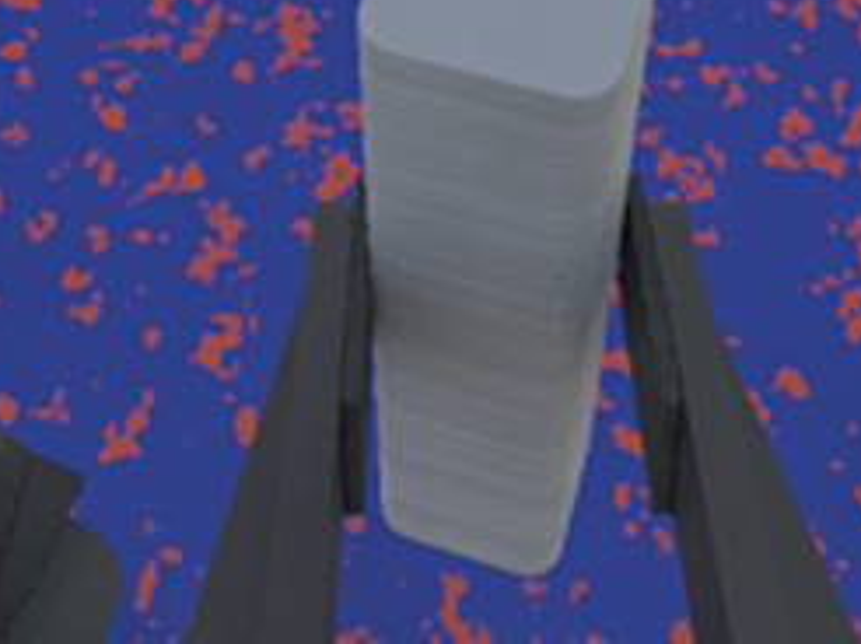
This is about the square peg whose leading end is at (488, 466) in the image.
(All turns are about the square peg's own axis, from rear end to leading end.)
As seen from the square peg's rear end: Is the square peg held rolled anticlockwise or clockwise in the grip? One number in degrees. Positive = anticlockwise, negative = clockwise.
-18.0
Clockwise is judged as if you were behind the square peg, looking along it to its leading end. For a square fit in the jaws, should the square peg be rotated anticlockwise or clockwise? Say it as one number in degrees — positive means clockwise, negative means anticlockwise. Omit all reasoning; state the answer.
-18.0
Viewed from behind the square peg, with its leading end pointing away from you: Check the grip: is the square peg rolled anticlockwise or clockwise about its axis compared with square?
clockwise
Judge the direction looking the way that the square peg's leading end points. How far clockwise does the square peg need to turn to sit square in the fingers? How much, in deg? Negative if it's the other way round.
-18.0
